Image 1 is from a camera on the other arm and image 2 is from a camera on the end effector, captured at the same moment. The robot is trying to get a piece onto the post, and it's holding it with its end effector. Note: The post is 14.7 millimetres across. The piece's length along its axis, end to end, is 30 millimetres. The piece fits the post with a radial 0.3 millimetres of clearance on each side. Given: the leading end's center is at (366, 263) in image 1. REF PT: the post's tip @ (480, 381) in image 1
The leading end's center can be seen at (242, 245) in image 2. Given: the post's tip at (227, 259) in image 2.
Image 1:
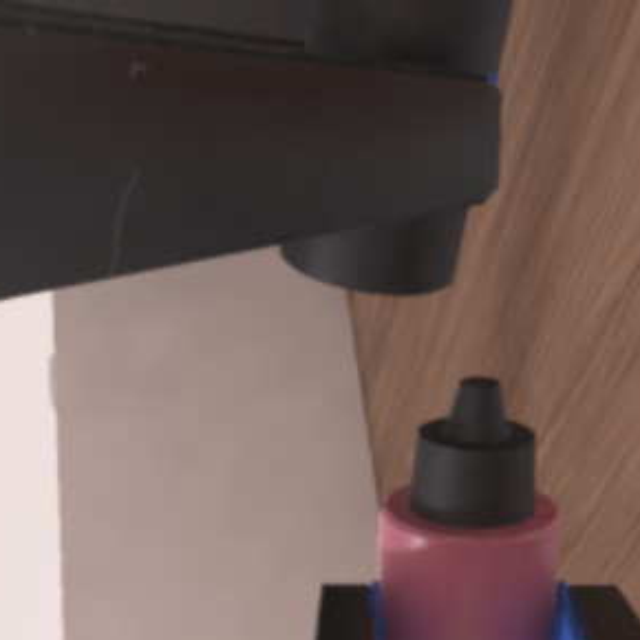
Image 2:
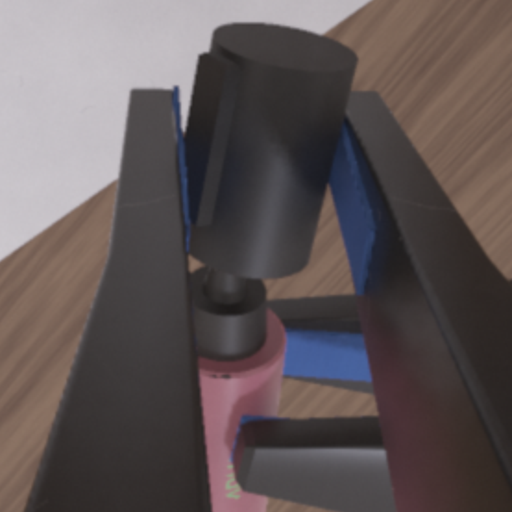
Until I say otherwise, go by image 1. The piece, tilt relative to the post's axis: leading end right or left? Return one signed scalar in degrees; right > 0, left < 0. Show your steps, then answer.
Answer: Leading end at (366, 263)
20 mm back along its center line: (401, 62)
If it were straight, that would be at (372, 56)
The difference has a component of 30.4 px right
At about 10.16 px/mm, that's 30.4 / 10.16 = 3.0 mm
Its rear end leans asin(3.0 / 20) = 9° that way, so its leading end points left
So: -9

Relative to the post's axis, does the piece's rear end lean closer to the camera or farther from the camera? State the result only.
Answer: closer

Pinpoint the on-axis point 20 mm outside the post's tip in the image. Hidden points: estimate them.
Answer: (493, 190)

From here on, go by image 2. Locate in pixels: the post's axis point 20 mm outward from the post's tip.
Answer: (235, 151)

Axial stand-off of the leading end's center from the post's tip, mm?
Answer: 12.5 mm

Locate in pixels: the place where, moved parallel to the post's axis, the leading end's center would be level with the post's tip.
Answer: (236, 314)

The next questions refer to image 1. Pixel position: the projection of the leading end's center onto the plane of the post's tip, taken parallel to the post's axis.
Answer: (363, 380)
